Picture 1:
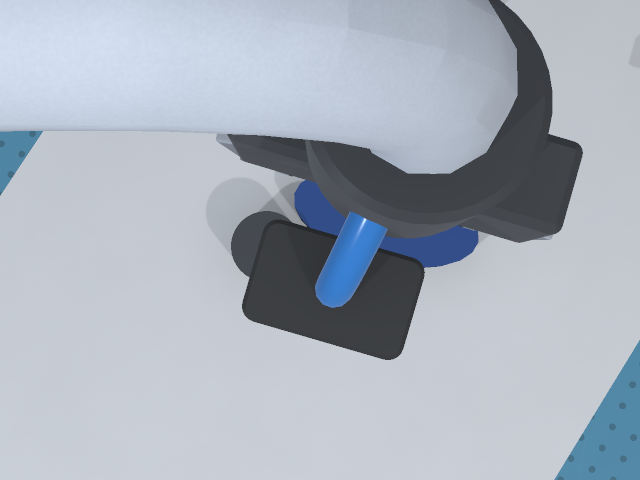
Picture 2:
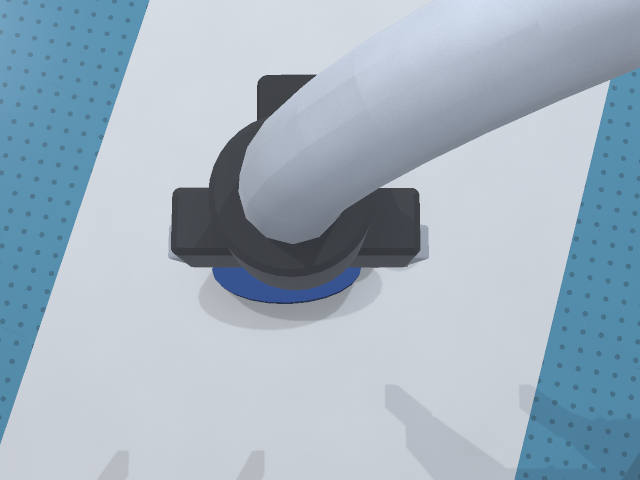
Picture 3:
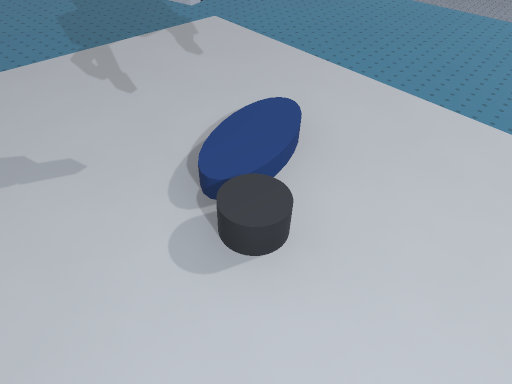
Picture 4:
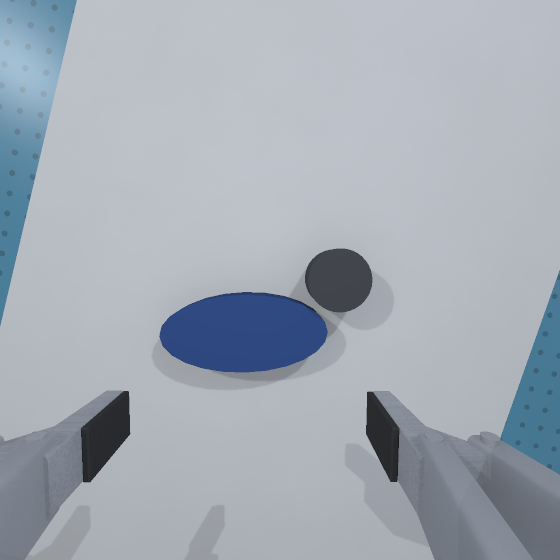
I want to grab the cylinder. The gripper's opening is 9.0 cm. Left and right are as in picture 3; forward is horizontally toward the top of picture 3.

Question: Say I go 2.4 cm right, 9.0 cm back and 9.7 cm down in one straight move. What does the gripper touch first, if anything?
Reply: Nothing
